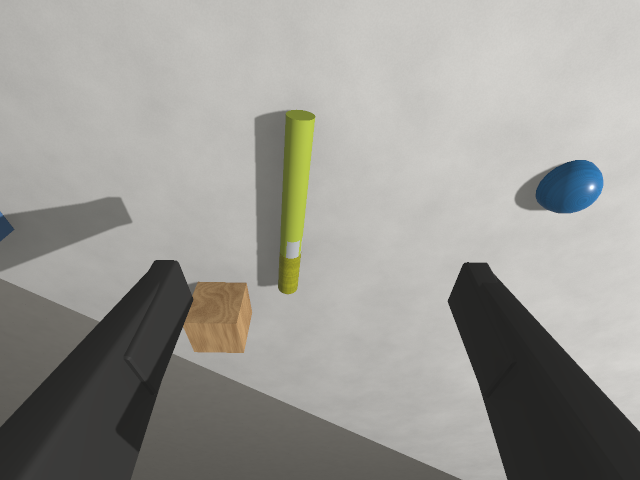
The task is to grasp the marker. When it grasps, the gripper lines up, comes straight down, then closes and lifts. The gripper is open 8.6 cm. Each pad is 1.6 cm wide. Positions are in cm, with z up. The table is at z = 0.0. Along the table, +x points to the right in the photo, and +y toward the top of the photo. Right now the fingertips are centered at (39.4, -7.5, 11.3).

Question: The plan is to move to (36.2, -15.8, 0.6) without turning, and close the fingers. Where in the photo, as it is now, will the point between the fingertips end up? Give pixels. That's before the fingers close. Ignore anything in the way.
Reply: (278, 249)

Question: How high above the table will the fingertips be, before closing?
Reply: 0.6 cm

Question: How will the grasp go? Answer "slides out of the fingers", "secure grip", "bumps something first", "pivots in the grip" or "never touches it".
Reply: secure grip

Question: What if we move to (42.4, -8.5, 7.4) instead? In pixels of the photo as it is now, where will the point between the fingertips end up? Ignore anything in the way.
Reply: (389, 230)
